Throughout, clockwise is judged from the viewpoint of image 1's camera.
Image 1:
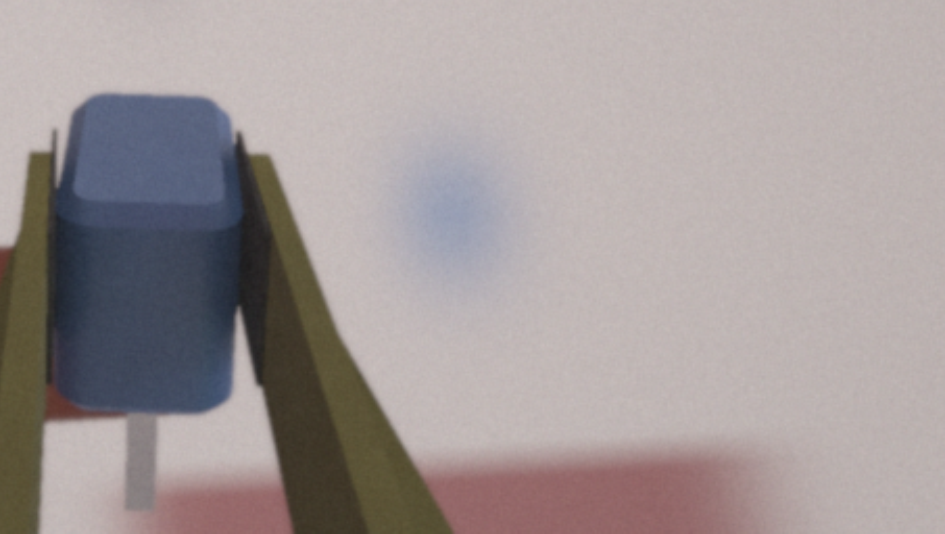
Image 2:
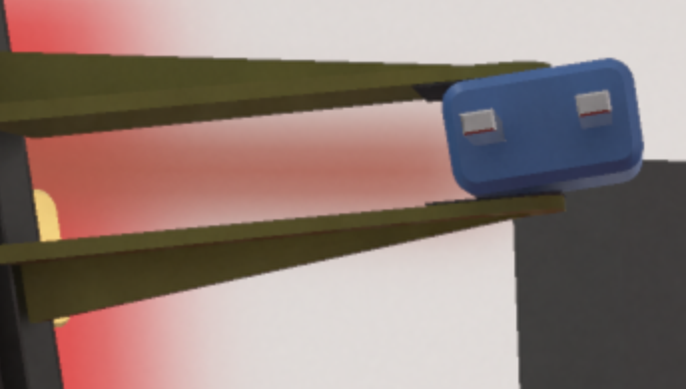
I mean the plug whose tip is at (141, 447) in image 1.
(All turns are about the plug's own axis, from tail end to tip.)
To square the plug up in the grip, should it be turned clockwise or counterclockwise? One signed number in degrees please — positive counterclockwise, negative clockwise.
4
